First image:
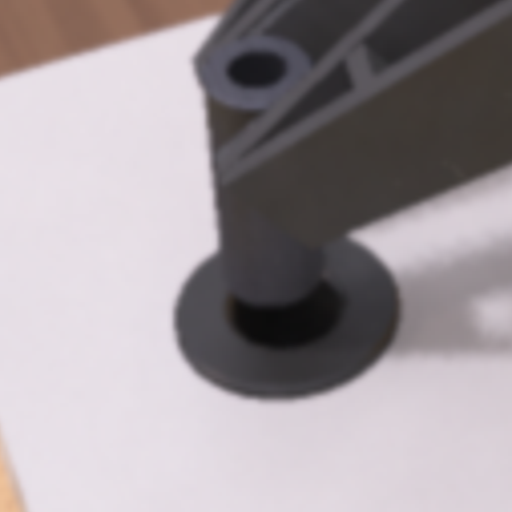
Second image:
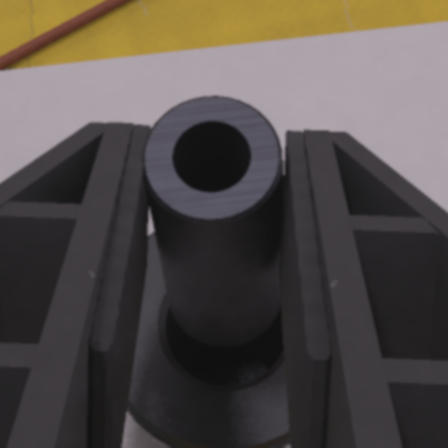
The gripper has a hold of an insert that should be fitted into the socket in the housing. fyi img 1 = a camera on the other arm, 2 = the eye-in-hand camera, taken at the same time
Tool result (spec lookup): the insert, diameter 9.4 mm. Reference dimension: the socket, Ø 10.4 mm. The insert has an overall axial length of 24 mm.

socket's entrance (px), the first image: [285, 304]
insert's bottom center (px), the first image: [272, 268]
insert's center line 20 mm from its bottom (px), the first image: [259, 102]
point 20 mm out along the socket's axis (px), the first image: [264, 144]
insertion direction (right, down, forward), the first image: [0.00, 0.61, 0.80]
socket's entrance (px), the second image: [226, 321]
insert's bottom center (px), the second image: [225, 288]
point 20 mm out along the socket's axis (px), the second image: [218, 212]
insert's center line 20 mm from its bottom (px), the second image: [214, 180]
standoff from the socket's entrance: 4.9 mm
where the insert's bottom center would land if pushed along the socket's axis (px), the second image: [226, 312]
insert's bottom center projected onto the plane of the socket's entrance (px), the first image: [277, 305]
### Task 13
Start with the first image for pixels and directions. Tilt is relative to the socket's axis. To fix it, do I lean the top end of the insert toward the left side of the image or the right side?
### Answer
Left side
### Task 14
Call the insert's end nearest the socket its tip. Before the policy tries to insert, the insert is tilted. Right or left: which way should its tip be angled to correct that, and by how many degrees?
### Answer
Right, 2 degrees
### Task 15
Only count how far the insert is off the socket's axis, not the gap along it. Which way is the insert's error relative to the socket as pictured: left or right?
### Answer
Left
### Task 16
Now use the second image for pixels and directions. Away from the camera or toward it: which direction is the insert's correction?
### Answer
Toward the camera.
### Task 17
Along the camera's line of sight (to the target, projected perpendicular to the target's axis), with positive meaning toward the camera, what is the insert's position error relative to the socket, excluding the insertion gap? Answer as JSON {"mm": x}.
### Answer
{"mm": -0.7}
